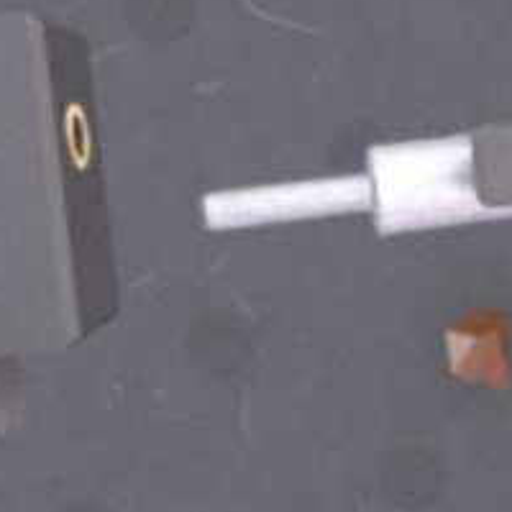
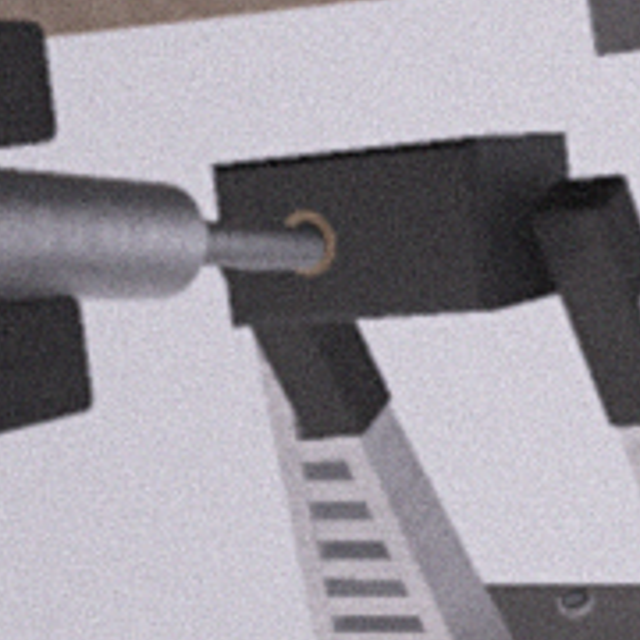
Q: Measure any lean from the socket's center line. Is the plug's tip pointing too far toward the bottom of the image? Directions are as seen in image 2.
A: Yes
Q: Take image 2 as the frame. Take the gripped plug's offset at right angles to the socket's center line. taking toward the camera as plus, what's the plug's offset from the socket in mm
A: +9.0 mm
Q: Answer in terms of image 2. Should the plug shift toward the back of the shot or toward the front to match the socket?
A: Toward the back
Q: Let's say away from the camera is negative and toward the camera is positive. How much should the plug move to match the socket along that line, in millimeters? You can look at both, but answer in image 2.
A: -9.0 mm
